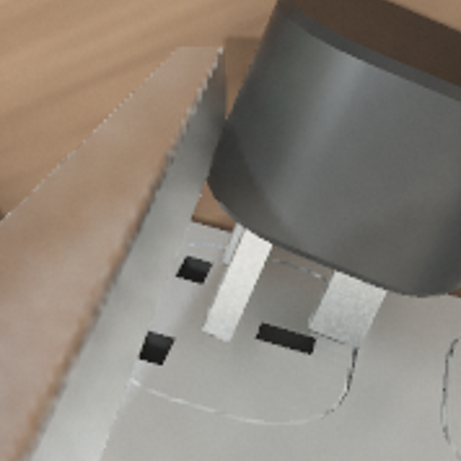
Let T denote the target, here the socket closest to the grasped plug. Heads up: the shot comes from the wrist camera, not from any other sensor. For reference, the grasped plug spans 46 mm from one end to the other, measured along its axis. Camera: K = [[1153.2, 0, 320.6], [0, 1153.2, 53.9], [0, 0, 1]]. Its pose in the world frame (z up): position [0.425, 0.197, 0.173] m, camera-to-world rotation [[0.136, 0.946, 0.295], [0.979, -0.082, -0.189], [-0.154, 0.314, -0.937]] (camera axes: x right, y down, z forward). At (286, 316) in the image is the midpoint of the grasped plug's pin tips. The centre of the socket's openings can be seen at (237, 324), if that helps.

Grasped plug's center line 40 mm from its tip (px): (395, 76)
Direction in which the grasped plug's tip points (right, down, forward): [-0.39, 0.89, 0.24]
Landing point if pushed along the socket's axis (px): (283, 328)
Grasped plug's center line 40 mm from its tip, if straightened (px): (349, 70)
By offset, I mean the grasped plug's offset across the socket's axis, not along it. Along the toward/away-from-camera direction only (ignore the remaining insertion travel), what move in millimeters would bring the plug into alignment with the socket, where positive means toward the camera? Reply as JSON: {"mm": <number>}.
{"mm": 2}
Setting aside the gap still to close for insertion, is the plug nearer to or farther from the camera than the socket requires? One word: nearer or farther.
farther
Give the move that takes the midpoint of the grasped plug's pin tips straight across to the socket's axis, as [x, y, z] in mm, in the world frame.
[-2.4, -6.2, 2.3]
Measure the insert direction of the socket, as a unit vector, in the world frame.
[0.93, -0.36, 0.00]
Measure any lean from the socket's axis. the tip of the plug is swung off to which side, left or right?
left
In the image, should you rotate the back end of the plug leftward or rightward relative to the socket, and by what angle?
Leftward, 9.5°
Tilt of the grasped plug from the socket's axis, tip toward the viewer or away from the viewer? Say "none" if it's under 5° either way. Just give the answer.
Toward
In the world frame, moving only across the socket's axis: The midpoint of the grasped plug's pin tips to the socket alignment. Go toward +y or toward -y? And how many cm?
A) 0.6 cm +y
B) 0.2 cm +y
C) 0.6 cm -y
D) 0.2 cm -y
C
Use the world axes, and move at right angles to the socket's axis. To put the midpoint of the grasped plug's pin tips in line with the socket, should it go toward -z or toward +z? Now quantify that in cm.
+z, 0.2 cm
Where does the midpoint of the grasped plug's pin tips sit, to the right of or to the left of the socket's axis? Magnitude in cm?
Right, 0.7 cm
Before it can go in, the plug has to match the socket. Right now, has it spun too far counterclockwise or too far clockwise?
counterclockwise
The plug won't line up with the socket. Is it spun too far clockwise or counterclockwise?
It's spun 5.1° too far counterclockwise.
